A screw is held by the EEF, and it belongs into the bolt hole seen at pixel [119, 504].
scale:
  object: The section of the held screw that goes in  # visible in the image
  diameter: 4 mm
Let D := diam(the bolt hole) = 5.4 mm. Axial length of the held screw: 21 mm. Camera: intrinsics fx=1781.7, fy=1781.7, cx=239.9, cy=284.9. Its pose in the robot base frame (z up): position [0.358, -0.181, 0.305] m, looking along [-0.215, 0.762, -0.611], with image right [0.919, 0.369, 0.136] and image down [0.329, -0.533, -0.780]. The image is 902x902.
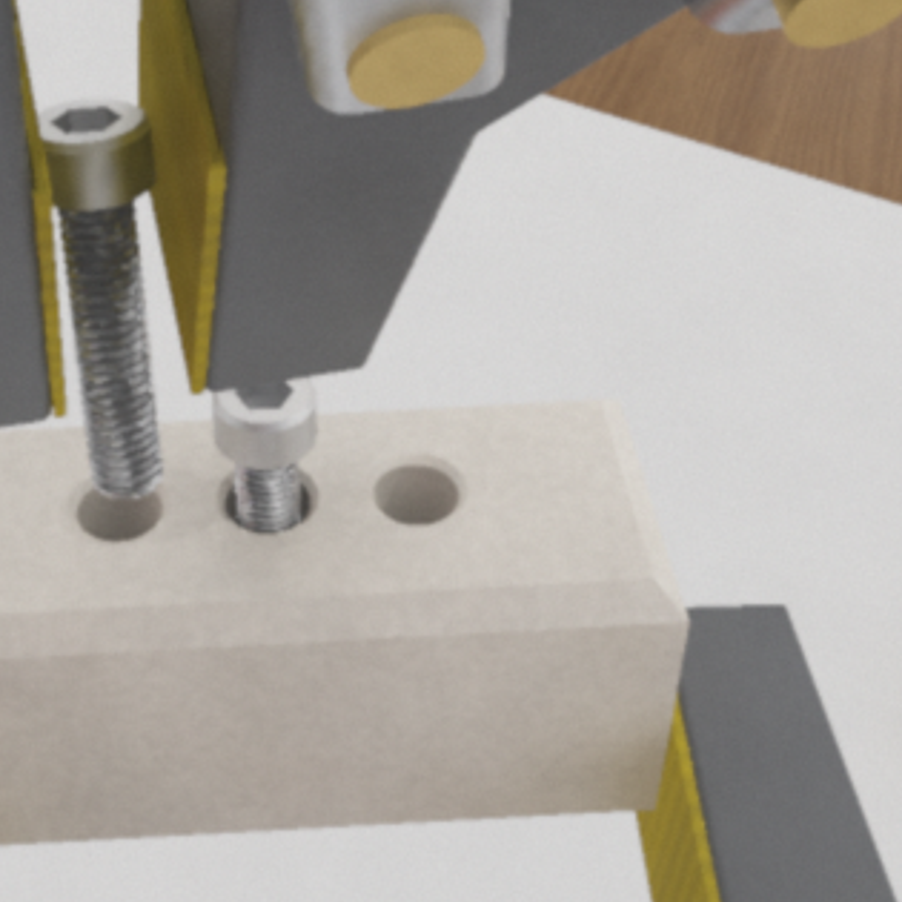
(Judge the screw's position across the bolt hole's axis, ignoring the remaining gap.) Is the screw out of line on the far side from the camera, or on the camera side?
On the camera side, 9.8 mm.
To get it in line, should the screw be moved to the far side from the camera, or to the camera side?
To the far side from the camera, 9.8 mm.
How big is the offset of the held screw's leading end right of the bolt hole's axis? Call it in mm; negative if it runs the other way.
+0.7
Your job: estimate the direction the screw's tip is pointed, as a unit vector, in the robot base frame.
[0.25, -0.09, -0.96]
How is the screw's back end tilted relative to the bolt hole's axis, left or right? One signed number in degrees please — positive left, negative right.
+1
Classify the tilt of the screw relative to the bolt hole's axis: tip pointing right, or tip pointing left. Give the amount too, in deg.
Right, 1°
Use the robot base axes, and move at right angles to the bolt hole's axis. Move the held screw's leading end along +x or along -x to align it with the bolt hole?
-x
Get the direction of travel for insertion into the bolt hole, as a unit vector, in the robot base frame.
[0.16, 0.06, -0.99]
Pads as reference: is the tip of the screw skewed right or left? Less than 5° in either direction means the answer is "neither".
neither
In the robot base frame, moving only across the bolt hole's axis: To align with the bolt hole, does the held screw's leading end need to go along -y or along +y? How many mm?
+y, 8.3 mm
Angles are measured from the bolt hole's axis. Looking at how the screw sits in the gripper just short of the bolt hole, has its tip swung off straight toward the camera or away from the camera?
Its tip has swung 10° toward the camera.
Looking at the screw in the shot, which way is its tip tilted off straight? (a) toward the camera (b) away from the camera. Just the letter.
a
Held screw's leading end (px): [128, 479]
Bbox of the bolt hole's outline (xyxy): [75, 474, 162, 536]
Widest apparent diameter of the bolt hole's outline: 87 px
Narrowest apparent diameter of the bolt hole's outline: 61 px
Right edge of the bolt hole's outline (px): [162, 499]
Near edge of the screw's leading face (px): [130, 500]
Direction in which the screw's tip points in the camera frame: [0.07, 0.88, 0.47]
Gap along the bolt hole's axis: 11.5 mm
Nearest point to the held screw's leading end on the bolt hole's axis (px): [103, 362]
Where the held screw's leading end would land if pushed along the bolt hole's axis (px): [142, 623]
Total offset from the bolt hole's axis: 9.8 mm
